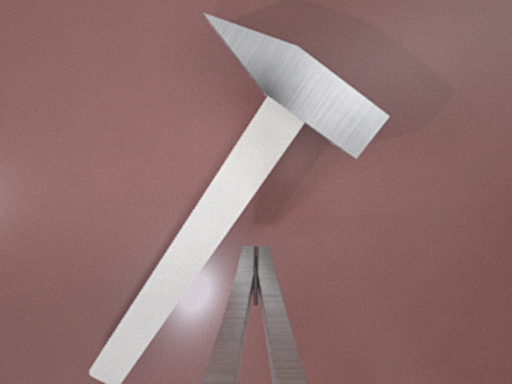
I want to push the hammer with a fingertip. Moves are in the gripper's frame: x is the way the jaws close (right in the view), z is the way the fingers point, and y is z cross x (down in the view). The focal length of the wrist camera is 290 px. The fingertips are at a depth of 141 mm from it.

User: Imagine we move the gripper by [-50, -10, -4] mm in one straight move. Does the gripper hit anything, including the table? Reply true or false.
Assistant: false

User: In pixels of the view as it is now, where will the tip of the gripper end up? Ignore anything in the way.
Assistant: [146, 242]

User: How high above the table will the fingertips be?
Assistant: 23 mm

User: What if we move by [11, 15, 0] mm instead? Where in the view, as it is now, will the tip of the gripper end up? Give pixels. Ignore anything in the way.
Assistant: [277, 274]

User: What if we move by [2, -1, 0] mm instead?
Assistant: [259, 251]
